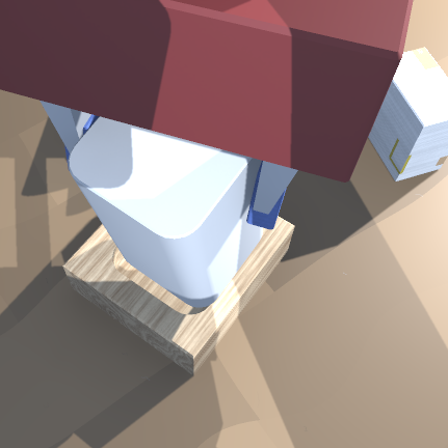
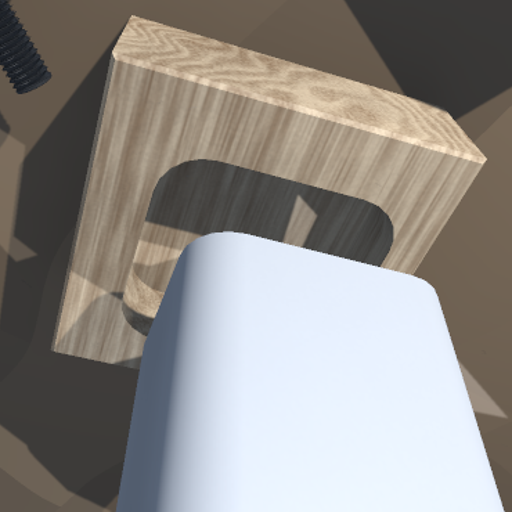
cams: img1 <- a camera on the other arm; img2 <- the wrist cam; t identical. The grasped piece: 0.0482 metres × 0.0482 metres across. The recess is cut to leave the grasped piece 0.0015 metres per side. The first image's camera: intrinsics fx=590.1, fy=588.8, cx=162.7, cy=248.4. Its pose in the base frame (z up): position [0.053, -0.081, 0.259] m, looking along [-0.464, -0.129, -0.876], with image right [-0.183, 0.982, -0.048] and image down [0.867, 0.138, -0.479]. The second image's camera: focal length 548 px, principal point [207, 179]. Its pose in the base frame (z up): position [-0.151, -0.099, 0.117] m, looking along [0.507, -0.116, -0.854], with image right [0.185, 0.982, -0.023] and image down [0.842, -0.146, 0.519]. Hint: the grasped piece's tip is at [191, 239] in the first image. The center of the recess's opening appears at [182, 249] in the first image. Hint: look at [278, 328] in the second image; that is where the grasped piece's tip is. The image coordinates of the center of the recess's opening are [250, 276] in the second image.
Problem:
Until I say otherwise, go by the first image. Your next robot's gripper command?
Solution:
Swing the grasped piece's tail end 6 degrees right and 9 degrees to the far side, pivoting on its tip. Shift the grasped piece 4.1 mm left and 2.9 mm to the far side. Then guide it straight in.
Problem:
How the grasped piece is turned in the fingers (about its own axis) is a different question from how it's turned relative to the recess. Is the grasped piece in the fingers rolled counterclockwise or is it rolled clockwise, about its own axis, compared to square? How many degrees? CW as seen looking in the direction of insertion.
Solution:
Clockwise, 18 degrees
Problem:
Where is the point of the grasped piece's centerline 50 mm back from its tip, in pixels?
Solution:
[177, 189]
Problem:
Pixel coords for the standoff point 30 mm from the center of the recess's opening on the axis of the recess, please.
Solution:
[181, 214]
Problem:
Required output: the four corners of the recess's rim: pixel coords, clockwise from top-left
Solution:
[171, 184], [261, 238], [195, 324], [102, 260]
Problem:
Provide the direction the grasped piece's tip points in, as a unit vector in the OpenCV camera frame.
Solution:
[0.15, 0.34, 0.93]
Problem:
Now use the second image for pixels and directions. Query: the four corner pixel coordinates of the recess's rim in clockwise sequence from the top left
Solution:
[165, 146], [412, 212], [315, 374], [113, 330]
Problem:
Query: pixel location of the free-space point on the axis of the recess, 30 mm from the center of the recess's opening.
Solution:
[258, 393]
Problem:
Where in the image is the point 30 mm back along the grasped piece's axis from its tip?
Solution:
[285, 493]
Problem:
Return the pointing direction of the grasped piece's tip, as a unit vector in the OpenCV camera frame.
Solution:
[0.06, -0.66, 0.75]
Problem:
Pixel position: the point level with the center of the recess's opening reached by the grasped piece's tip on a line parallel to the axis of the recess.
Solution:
[273, 280]
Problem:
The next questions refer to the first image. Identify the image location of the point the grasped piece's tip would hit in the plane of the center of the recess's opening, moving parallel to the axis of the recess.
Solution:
[192, 255]
